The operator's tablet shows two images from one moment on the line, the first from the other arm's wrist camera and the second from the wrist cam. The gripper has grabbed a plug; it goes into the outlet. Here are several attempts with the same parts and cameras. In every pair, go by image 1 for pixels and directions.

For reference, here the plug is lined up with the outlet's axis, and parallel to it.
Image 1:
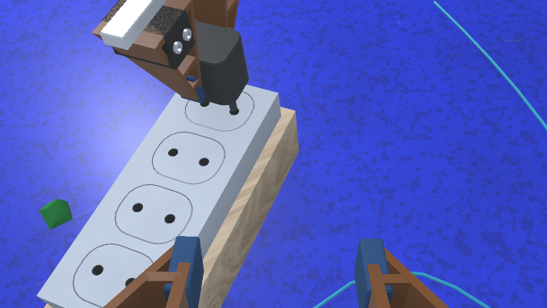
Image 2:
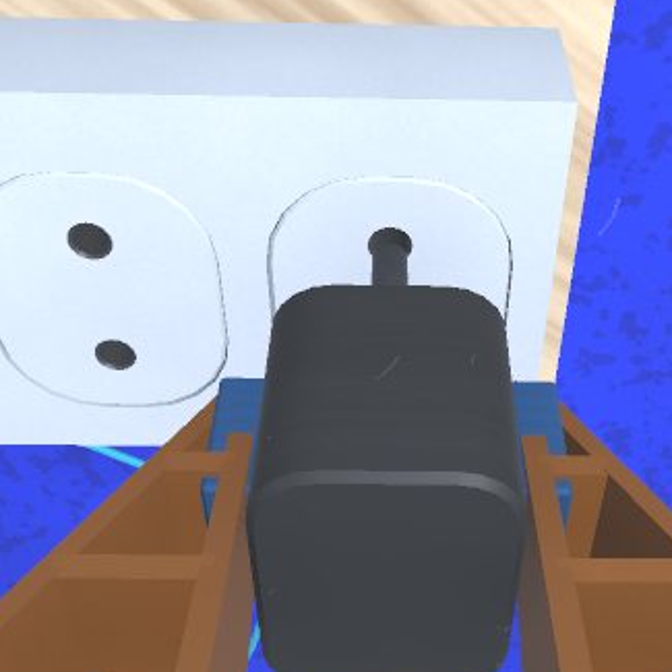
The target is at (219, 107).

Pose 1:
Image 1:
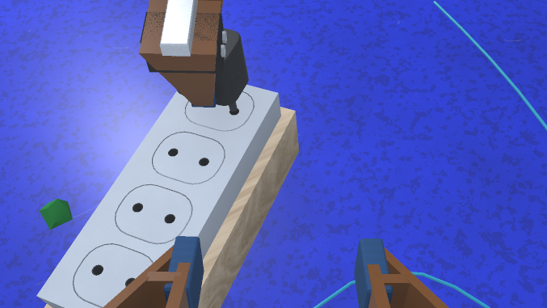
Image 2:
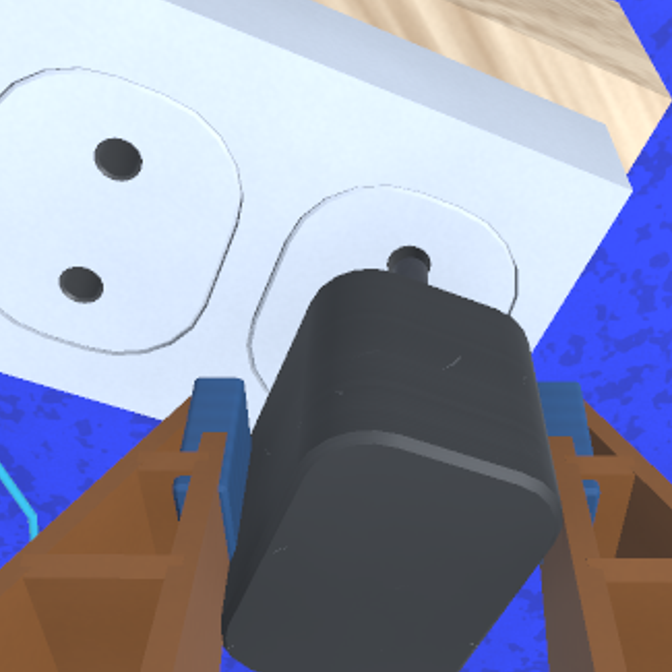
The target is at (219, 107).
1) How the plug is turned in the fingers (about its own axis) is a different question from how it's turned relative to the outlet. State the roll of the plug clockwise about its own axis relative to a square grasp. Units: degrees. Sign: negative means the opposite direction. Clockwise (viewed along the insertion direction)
22.4
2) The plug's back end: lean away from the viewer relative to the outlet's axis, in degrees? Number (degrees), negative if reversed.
0.1
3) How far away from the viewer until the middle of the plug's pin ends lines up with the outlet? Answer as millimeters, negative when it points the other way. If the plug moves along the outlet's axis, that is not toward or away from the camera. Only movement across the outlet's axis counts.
-0.1
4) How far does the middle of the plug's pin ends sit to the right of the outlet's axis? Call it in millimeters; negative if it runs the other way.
-0.1
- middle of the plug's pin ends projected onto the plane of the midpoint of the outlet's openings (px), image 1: (219, 107)
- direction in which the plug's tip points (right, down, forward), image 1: [0.07, 0.48, 0.87]

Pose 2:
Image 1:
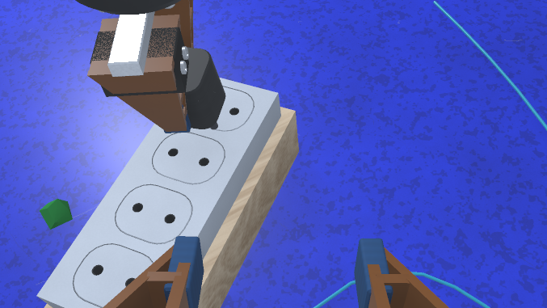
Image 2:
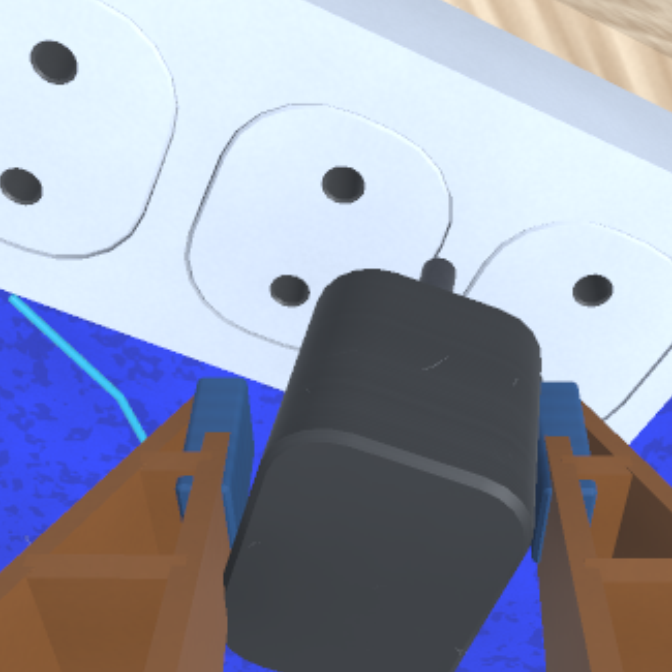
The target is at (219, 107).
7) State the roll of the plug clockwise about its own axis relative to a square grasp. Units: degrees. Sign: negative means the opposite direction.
17.0
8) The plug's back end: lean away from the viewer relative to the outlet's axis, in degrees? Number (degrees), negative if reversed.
-4.5
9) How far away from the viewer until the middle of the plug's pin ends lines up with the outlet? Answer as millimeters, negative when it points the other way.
17.1
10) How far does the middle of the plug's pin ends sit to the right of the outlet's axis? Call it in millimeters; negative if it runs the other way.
-14.0
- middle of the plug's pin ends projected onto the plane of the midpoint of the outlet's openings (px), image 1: (202, 136)
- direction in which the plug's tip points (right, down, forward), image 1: [0.13, 0.39, 0.91]

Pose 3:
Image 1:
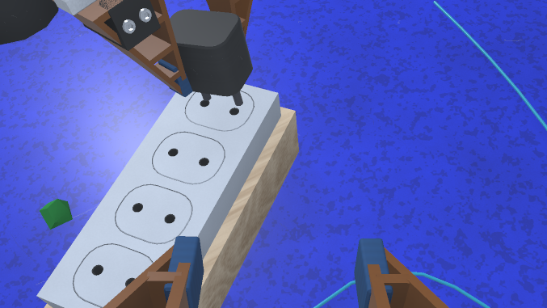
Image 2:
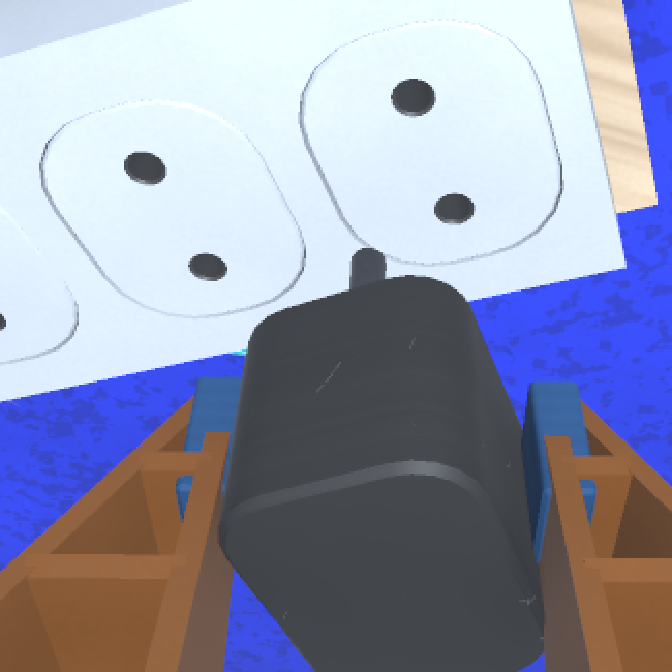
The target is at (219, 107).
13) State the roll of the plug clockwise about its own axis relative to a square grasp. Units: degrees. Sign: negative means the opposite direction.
-21.1
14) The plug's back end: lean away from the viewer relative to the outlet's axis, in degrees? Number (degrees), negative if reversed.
5.8
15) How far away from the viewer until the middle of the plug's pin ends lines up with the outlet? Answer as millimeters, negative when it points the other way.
13.2
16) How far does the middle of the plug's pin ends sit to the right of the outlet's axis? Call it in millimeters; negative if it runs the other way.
2.9
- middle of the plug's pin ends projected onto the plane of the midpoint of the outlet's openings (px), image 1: (229, 123)
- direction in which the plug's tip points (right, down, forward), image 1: [0.15, 0.55, 0.82]

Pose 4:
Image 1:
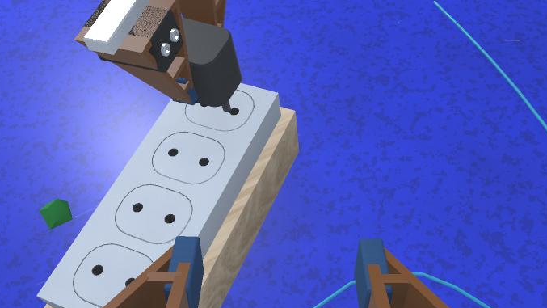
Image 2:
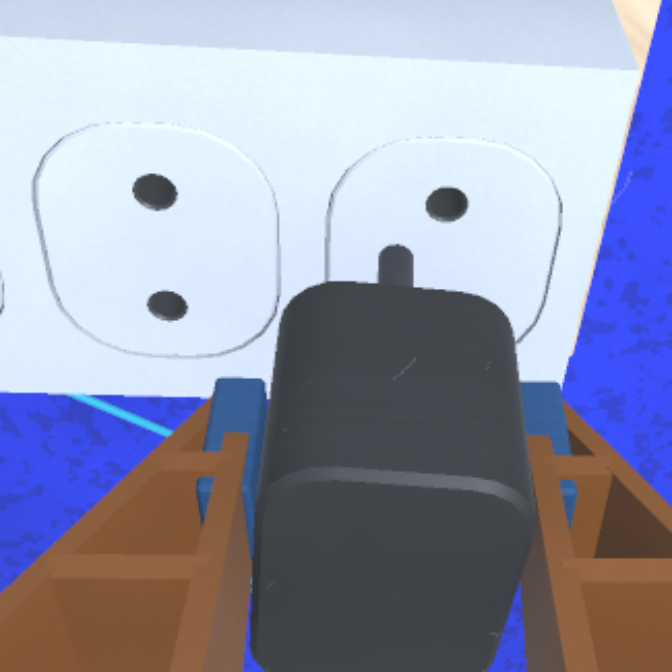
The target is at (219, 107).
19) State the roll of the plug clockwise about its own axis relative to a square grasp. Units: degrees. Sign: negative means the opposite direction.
5.8
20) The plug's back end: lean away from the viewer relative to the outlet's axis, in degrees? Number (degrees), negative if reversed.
-0.7
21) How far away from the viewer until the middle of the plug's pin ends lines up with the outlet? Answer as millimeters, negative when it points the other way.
6.5
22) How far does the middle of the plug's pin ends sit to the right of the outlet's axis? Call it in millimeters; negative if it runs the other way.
-3.5
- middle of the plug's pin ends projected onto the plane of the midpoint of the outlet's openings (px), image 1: (215, 117)
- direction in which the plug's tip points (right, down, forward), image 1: [0.10, 0.46, 0.88]
